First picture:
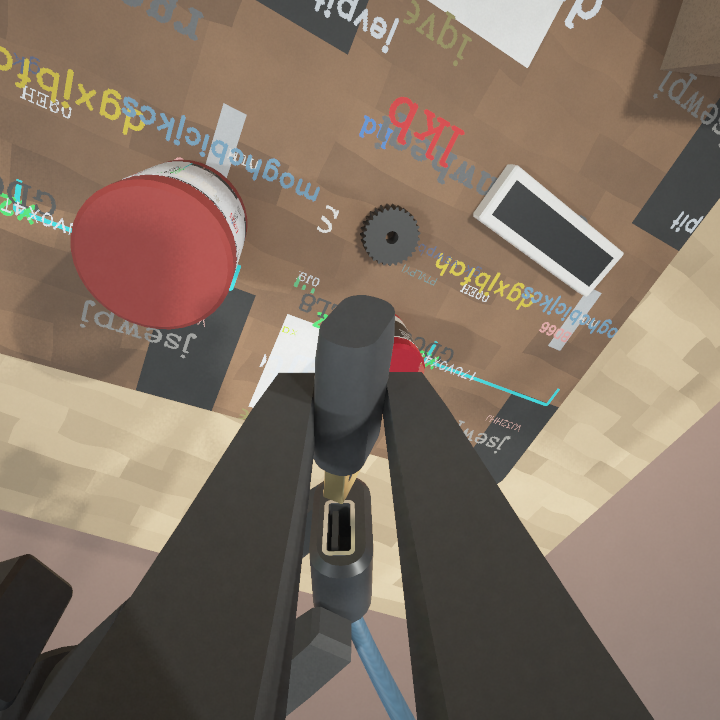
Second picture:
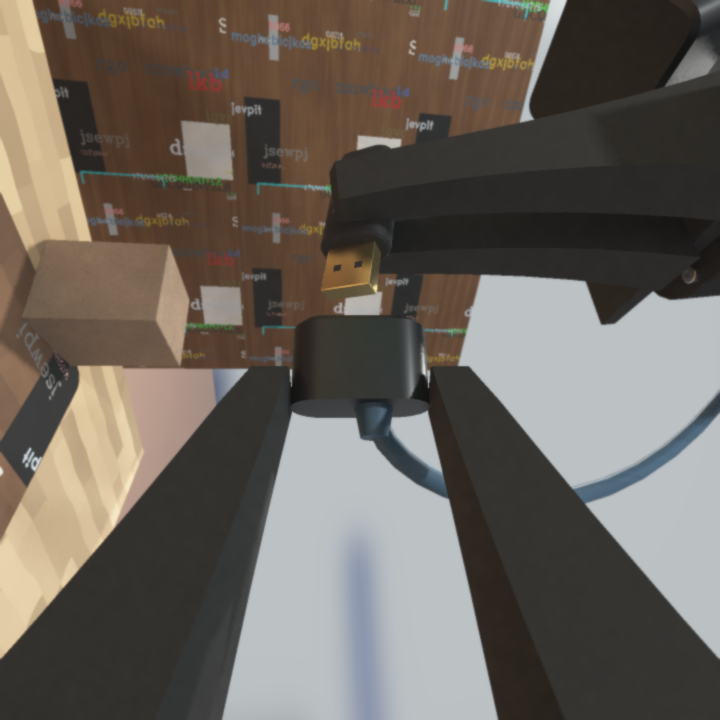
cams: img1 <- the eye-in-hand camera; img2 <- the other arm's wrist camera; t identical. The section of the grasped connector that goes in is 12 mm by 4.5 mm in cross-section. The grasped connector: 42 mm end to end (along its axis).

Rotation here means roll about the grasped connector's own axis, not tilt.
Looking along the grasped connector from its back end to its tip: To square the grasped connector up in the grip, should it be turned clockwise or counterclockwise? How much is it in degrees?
counterclockwise, 24 degrees
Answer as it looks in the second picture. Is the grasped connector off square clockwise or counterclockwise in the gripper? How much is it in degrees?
counterclockwise, 24 degrees
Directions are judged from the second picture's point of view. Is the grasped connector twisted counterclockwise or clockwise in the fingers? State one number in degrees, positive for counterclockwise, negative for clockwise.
24
